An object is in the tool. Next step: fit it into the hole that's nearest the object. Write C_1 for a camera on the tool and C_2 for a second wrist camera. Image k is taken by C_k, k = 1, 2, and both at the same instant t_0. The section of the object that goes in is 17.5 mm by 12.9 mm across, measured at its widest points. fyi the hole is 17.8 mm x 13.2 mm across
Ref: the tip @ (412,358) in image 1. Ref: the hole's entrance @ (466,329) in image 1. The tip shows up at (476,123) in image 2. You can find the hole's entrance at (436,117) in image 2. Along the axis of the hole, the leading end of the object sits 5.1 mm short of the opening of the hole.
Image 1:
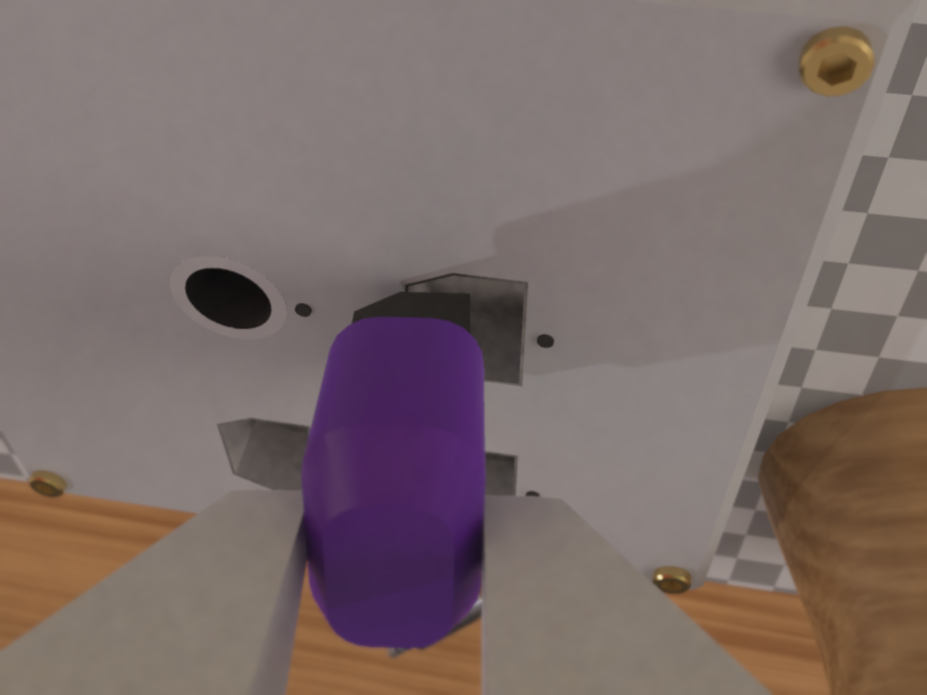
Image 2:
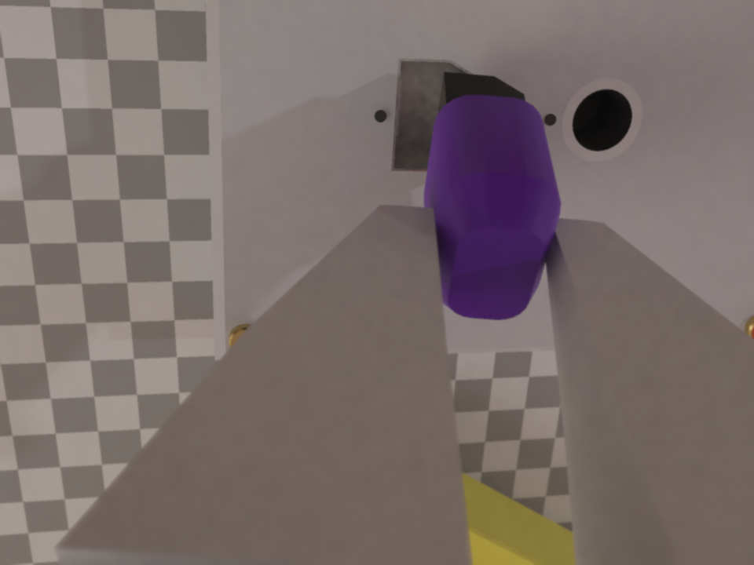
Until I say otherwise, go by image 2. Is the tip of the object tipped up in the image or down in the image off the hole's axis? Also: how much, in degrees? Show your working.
Tip at (476,123)
30 mm back along its center line: (490,244)
If it were straight, that would be at (539,178)
The difference has a component of 69.2 px down in the image
At about 7.24 px/mm, that's 69.2 / 7.24 = 9.6 mm
Its back end leans asin(9.6 / 30) = 19° that way, so its tip points up in the image
=> up, 19 degrees
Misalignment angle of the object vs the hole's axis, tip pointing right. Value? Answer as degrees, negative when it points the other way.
10
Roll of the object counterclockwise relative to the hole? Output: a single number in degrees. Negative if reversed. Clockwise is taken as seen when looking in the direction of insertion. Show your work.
Across its tip, its midline runs from (436,120) to (516,126)
Matched to the hole, that would run from (436,120) to (516,126)
So it's rolled about 0°
=> 0
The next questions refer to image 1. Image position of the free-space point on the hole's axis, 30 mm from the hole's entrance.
(413,555)
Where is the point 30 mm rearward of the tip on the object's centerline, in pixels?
(394,532)
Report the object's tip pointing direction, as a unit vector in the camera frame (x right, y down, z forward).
[0.01, -0.51, 0.86]
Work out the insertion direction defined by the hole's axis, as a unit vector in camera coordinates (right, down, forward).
[0.17, -0.75, 0.64]
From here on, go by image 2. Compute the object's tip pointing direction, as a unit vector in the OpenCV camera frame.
[0.03, -0.68, 0.73]
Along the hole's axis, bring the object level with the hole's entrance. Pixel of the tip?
(468,116)
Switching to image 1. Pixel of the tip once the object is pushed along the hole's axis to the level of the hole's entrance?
(421,325)
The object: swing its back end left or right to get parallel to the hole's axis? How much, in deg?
left, 5 degrees
